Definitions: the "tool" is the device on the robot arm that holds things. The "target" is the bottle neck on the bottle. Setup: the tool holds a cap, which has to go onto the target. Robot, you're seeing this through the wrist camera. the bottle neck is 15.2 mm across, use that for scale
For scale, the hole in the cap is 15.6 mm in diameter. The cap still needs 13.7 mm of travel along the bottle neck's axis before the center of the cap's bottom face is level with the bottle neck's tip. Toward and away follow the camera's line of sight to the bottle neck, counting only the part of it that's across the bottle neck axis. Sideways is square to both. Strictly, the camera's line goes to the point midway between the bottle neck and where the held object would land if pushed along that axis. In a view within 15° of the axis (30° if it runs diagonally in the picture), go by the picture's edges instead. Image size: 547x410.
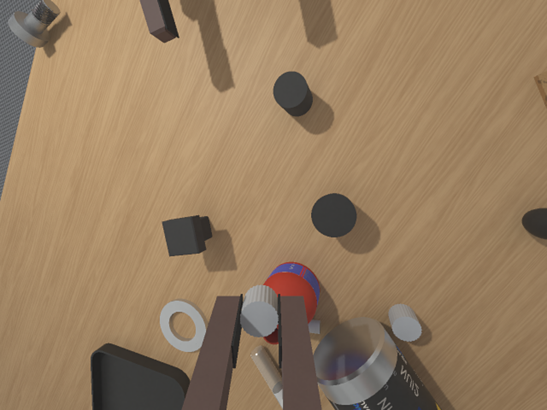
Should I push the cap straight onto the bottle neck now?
No. Swing the cap's tail end 15° to the left and 8° away from the viewer, pivoting on its leading end. Shift the cap 16.0 mm to the right and 26.7 mm away from the viewer. Then slide it straight on.
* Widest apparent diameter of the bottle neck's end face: 23 px
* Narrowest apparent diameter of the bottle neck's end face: 19 px
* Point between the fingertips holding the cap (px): (260, 304)
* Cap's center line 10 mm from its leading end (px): (260, 310)
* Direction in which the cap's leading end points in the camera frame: [0.00, -0.12, 0.99]
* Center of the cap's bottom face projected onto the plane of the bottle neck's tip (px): (268, 290)
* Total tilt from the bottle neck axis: 17°
